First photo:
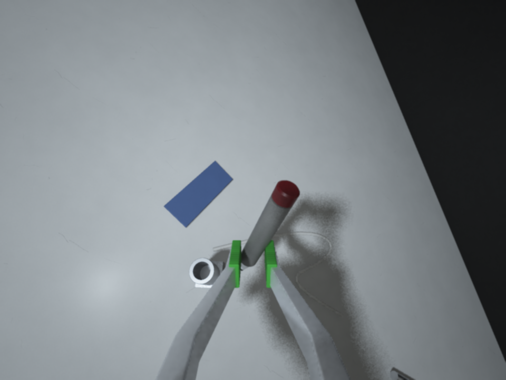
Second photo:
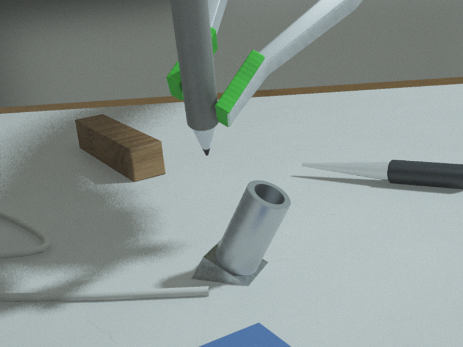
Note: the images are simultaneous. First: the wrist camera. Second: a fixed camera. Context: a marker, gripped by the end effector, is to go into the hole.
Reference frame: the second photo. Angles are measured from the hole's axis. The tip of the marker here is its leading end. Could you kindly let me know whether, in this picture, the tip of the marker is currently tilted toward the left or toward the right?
The tip is tilted toward the right.
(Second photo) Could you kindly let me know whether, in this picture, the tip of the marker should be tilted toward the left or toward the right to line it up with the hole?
The tip should be tilted toward the left.
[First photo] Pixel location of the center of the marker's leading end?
[241, 270]
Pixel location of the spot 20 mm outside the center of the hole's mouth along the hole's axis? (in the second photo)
[288, 155]
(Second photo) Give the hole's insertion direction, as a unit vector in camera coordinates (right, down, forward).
[-0.37, 0.80, 0.47]
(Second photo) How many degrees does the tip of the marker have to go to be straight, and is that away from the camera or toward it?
19°, toward the camera
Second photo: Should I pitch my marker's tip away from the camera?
No.
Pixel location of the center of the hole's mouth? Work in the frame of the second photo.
[269, 194]
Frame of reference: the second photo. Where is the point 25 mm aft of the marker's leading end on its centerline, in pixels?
[201, 108]
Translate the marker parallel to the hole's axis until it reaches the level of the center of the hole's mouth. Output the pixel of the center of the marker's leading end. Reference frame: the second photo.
[205, 157]
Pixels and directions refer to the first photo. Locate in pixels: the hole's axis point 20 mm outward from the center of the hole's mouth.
[196, 268]
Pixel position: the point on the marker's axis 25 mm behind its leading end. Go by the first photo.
[250, 254]
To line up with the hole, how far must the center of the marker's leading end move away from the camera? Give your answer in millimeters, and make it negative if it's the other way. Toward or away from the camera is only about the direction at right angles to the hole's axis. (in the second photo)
-5
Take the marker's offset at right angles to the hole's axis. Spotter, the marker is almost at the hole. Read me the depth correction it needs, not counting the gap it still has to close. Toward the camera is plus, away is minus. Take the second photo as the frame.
+5 mm
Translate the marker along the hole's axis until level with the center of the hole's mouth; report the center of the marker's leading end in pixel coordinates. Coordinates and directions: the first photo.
[241, 270]
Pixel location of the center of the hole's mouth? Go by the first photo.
[201, 270]
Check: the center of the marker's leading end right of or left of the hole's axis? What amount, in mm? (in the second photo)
31 mm left
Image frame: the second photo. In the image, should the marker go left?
No
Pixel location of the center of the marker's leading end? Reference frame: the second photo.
[207, 154]
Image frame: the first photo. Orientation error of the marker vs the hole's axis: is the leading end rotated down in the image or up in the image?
down
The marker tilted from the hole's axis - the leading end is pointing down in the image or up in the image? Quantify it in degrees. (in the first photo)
22 deg down
